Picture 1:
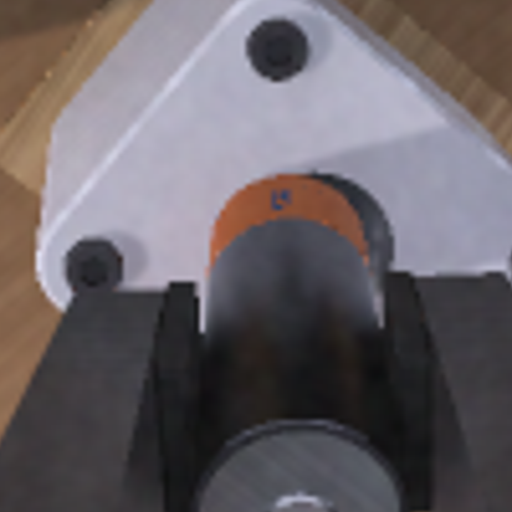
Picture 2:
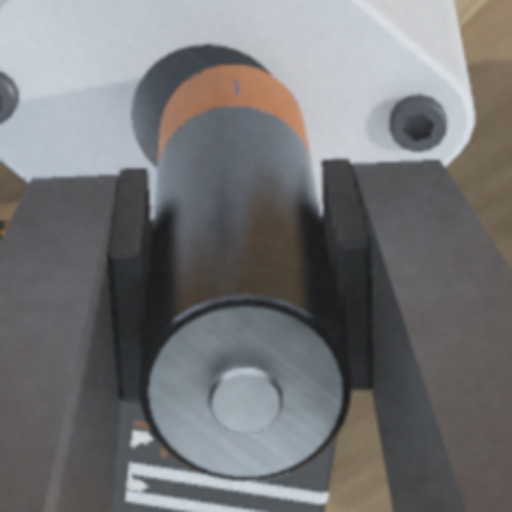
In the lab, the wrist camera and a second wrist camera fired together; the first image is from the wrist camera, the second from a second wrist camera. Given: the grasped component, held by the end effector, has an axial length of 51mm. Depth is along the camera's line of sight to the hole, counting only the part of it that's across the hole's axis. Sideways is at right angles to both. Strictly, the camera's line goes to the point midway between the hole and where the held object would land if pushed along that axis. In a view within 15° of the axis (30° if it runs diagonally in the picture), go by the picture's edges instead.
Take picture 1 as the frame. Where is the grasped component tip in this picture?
(287, 246)
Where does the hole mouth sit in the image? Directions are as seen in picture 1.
(311, 253)
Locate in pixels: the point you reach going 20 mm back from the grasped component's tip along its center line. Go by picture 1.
(291, 332)
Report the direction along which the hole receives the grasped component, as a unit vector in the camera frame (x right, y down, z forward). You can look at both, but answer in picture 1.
[-0.07, -0.29, 0.95]
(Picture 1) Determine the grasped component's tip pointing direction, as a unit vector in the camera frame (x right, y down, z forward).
[0.03, -0.33, 0.94]
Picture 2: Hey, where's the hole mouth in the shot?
(209, 118)
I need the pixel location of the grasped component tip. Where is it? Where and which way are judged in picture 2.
(232, 132)
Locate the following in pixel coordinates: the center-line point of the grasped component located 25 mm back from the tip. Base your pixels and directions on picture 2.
(237, 237)
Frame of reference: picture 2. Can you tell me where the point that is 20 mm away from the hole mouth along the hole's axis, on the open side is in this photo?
(187, 206)
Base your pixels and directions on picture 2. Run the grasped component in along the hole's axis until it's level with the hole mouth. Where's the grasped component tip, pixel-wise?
(233, 129)
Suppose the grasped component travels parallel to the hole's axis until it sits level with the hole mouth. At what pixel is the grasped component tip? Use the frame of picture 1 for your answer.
(286, 243)
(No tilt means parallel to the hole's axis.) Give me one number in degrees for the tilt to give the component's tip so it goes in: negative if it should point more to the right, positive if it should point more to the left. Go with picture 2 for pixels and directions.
-5°
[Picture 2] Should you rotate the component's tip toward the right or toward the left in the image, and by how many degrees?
Toward the right, 5°
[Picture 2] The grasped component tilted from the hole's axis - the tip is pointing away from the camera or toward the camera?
away
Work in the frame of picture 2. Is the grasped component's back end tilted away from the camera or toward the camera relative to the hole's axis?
toward
